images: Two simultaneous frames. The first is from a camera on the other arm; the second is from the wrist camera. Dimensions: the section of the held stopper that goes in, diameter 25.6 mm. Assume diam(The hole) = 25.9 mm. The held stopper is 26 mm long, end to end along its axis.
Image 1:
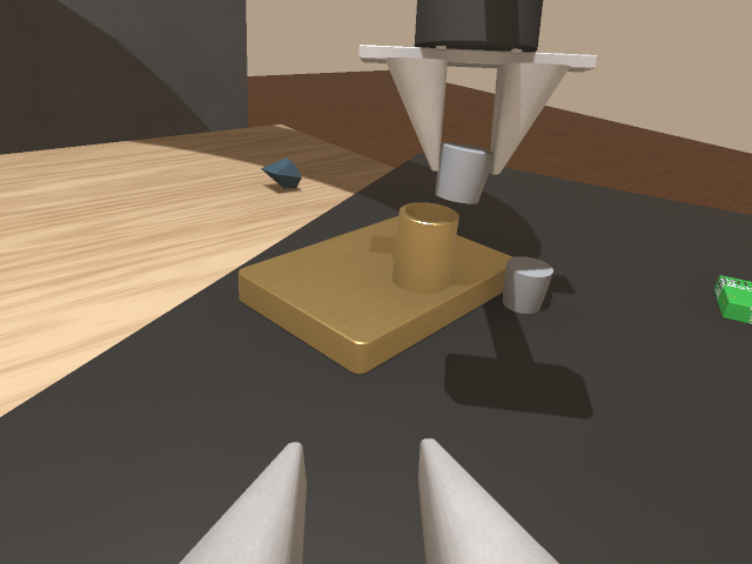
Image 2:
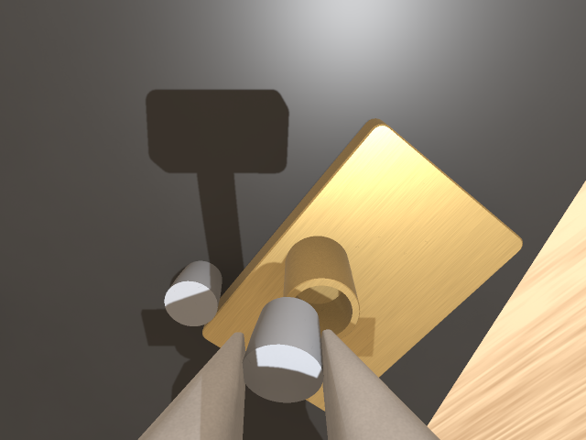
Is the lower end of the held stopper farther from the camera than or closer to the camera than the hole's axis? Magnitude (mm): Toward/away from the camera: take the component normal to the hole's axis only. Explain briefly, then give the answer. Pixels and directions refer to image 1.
Image 1: leading end at x=456, y=197, hole at x=429, y=212
Image 2: leading end at x=289, y=320, hole at x=321, y=312
Let g be the gap along the axis, d the offset away from image 1's camera, and s the offset to the right in image 1
s ≈ 13.1 mm
In image 1 it looks 9.5 mm out along the axis: 0.94 g + 0.35 d - 0.01 s = 9.5
In image 2 it looks 2.0 mm out along the axis: 0.57 g + 0.81 d - 0.14 s = 2.0
Solving: g = 11.5 mm, d = -3.4 mm
Answer: Closer, 3.4 mm

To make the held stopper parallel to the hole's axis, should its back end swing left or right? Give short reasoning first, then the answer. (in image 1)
Leading end at x=456, y=197
20 mm back along its center line: x=465, y=159
If it were straight, that would be at x=462, y=159
The difference has a component of 2.7 px right
At about 1.99 px/mm, that's 2.7 / 1.99 = 1.4 mm
Its back end leans asin(1.4 / 20) = 4° that way, so its leading end points left
Answer: Left

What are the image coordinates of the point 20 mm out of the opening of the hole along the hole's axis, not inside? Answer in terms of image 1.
x=434, y=176

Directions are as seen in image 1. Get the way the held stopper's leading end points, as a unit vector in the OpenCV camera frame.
[-0.17, 0.92, 0.36]

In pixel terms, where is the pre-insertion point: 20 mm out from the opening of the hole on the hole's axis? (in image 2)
x=323, y=344

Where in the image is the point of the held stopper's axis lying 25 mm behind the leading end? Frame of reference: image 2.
x=282, y=373

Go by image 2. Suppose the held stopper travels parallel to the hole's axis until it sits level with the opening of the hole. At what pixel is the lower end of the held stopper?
x=290, y=303

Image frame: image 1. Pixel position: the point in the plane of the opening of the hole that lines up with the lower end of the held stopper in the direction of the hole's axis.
x=453, y=218

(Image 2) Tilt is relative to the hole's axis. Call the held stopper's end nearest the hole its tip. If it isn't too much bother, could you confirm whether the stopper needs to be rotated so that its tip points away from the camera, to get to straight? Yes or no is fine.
Yes

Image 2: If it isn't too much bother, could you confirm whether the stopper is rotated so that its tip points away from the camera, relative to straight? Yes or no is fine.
No
